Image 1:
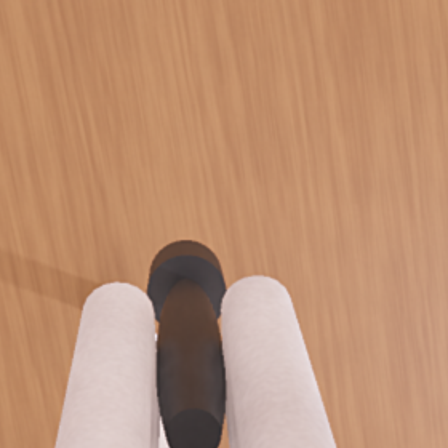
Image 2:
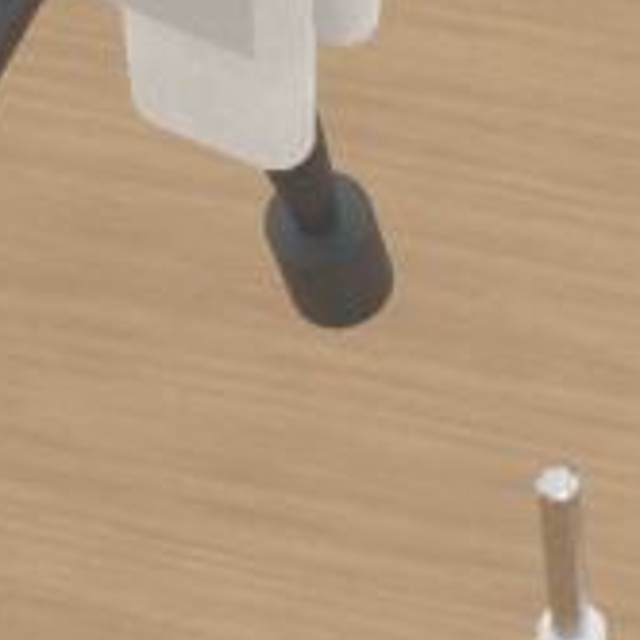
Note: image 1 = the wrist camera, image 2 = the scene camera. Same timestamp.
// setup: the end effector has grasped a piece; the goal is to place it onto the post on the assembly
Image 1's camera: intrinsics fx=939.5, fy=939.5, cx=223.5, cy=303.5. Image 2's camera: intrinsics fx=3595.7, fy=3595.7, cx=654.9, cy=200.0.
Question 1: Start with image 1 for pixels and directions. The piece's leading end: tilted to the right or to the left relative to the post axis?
right

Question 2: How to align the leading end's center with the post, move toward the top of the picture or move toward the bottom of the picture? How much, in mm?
down, 28 mm

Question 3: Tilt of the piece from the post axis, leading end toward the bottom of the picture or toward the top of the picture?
up

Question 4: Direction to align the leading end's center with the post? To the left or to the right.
right

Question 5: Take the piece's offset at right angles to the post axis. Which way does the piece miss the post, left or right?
left

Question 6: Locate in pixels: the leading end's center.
(185, 275)

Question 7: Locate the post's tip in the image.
(168, 377)

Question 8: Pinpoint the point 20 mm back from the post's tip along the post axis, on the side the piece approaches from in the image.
(188, 401)

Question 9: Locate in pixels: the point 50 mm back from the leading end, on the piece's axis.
(189, 343)

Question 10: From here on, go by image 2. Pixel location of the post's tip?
(557, 480)

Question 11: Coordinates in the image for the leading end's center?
(341, 282)

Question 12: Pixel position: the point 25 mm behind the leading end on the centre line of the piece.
(307, 188)

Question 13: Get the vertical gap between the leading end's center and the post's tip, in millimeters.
31 mm

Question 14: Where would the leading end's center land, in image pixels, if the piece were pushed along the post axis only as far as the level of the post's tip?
(364, 428)

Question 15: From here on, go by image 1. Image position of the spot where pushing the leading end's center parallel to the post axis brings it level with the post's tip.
(154, 255)
